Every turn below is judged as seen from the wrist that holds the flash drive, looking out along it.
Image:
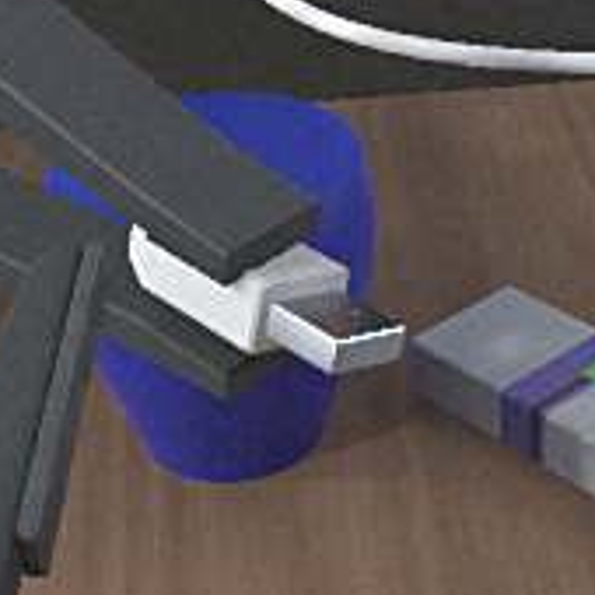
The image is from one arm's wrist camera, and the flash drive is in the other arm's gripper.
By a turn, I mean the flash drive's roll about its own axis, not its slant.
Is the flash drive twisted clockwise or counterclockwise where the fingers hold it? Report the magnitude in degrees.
17 degrees counterclockwise
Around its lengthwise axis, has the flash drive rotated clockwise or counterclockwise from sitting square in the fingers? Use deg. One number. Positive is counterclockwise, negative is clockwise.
17
